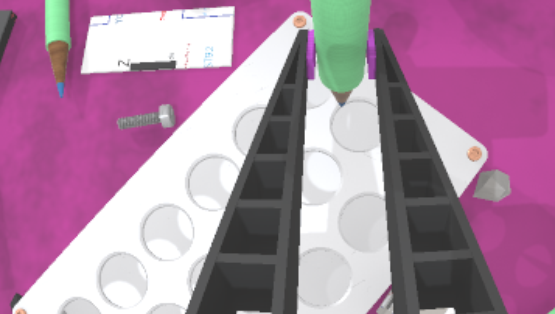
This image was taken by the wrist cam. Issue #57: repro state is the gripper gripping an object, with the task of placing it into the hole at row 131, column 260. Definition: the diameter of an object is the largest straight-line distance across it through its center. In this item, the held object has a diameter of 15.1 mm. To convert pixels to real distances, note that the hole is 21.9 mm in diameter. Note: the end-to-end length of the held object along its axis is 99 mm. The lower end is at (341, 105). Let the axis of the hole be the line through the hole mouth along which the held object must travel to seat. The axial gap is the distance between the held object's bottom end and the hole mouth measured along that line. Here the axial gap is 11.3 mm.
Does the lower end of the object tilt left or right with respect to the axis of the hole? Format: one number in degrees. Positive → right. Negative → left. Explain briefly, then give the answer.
Lower end at (341, 105)
50 mm back along its center line: (341, 46)
If it were straight, that would be at (341, 46)
The difference has a component of 0.0 px right
At about 3.35 px/mm, that's 0.0 / 3.35 = 0.0 mm
Its top leans asin(0.0 / 50) = 0° that way
Final answer: 0

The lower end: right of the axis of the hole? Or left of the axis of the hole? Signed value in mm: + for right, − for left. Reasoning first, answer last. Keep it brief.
Lower end at (341, 105), hole at (260, 131)
Gap along the axis ≈ 11.3 mm
Pushed straight in, it lands at (341, 114)
Its miss has a component of 83.1 px right
Scale that way ≈ 2.45 px/mm
Offset = 83.1 / 2.45 = 33.9 mm
Final answer: +33.9
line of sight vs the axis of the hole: 20°
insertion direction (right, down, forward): [-0.02, 0.45, 0.90]
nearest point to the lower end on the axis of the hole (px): (256, 122)
